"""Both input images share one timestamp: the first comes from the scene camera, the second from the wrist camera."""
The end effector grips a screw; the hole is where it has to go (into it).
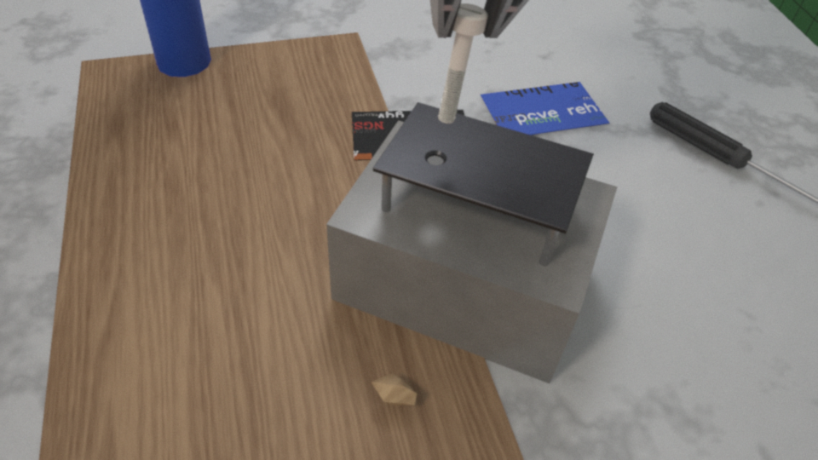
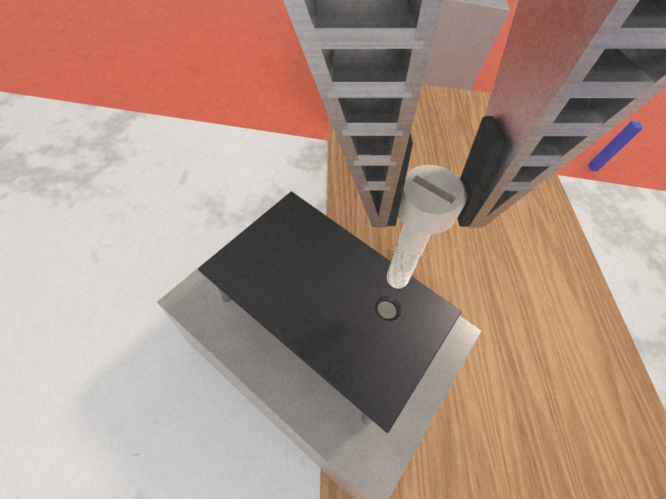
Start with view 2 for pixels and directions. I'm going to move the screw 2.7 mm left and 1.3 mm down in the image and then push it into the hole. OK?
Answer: No. That move goes the wrong way. Tilt the screw's top 7° right and 4° up in the image, pivoting on its lower end. Move the screw 2.7 mm right and 1.3 mm down in the image. Then slide it straight in.
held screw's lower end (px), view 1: (446, 118)
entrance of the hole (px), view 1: (435, 157)
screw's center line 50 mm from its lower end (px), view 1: (468, 16)
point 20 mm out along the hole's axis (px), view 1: (439, 125)
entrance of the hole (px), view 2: (388, 308)
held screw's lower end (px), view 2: (397, 278)
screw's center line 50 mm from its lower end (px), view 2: (430, 195)
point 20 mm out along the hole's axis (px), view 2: (401, 287)
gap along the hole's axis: 24.6 mm
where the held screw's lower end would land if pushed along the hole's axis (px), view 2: (381, 304)
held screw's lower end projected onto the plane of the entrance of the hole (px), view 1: (441, 158)
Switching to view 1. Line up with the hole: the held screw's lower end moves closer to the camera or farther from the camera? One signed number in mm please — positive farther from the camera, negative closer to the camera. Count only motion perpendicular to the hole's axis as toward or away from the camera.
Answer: 0.2
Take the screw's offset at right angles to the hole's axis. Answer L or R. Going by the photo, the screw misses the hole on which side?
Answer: R
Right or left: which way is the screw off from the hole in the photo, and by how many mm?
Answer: Right, 3.0 mm
